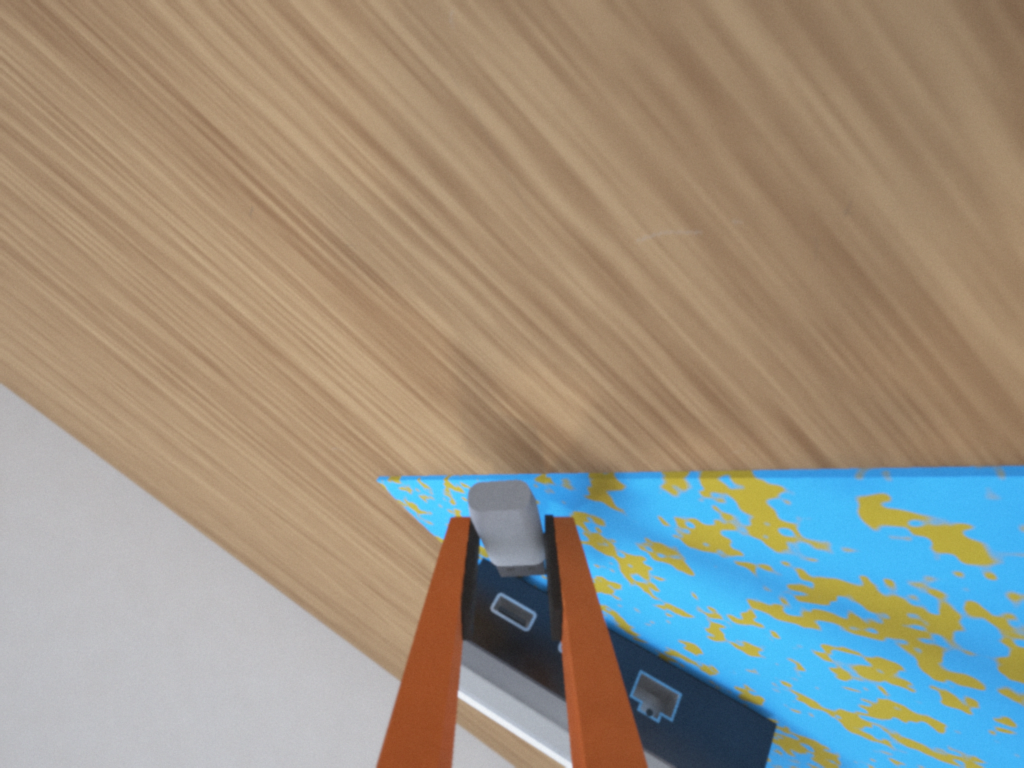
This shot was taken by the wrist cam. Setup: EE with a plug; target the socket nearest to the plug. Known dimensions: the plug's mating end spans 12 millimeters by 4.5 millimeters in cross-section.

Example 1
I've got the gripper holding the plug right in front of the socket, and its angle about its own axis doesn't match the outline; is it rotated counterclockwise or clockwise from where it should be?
It's rotated 29.4° counterclockwise from where it should be.
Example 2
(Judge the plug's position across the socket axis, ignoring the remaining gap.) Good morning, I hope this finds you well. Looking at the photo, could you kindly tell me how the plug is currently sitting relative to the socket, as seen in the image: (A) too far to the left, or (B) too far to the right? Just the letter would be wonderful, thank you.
B
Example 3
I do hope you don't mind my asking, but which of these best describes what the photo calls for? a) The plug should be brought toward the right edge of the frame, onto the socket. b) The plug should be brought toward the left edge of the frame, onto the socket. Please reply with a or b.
b
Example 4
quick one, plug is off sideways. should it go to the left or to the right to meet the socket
to the left
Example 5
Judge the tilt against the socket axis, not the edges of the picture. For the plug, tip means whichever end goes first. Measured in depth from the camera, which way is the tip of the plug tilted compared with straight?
Away from the camera
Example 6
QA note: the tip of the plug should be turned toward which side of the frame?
Left
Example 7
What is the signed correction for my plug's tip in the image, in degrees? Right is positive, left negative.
-8.6°
